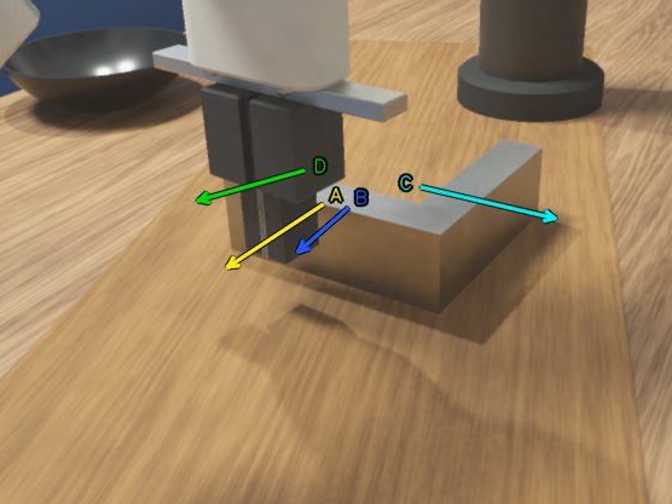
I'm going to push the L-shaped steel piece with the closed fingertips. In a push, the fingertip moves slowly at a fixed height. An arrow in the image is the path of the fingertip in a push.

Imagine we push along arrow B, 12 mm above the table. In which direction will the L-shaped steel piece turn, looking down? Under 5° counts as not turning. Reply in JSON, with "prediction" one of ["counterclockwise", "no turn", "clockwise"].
{"prediction": "counterclockwise"}
